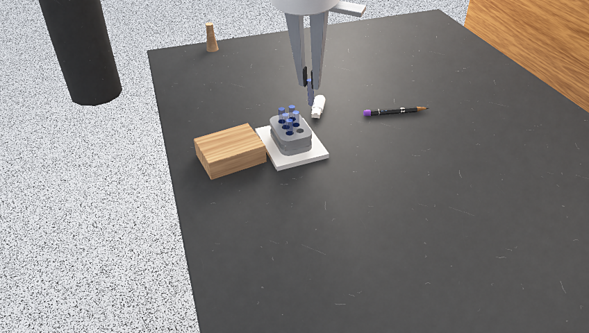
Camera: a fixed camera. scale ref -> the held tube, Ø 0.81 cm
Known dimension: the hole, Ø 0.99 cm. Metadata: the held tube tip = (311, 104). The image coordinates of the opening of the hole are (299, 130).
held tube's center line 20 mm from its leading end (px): (310, 91)
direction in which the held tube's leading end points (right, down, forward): [0.08, 0.81, 0.58]
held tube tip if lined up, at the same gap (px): (299, 118)
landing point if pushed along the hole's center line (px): (311, 116)

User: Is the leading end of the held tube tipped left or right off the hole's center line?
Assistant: right

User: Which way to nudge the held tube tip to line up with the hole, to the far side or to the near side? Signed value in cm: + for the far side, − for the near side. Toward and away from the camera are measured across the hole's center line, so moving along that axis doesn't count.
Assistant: -3.36

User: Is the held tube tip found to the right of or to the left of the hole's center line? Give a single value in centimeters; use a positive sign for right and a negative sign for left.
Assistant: 1.49
